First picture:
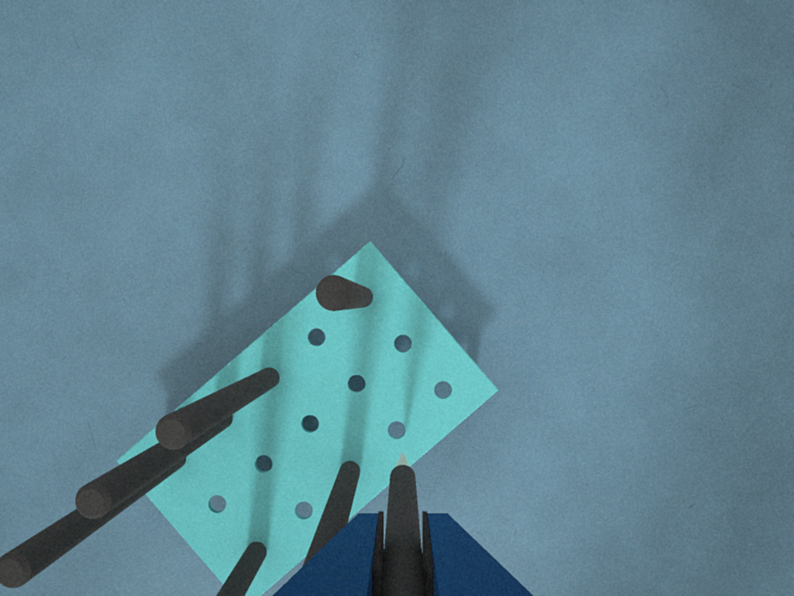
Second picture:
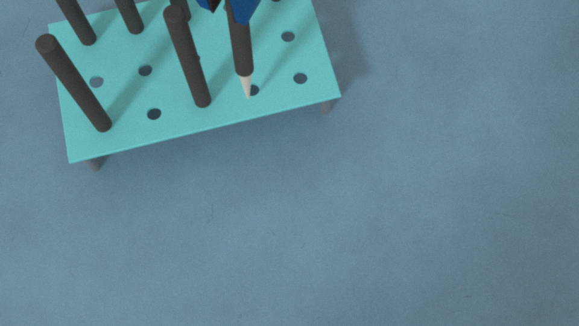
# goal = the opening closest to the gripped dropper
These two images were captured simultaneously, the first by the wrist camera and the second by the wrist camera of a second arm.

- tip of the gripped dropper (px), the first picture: (402, 454)
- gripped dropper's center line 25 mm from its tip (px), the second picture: (244, 69)
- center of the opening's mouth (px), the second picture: (252, 89)

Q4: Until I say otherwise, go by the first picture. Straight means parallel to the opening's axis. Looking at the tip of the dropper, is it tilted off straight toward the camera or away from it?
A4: Away
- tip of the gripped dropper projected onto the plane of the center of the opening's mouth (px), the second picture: (249, 103)
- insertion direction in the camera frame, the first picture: [0.00, 0.00, 1.00]
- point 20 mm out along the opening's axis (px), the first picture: (395, 447)
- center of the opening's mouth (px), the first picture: (396, 430)
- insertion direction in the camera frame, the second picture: [0.02, 0.35, 0.94]
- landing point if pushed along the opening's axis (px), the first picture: (402, 449)
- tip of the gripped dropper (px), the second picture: (248, 98)
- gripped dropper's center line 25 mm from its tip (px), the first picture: (402, 477)
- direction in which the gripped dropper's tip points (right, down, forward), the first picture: [0.00, 0.05, 1.00]

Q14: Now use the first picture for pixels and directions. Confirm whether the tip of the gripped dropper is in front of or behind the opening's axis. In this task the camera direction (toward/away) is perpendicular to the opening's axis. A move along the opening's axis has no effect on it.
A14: behind
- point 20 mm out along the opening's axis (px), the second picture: (248, 68)
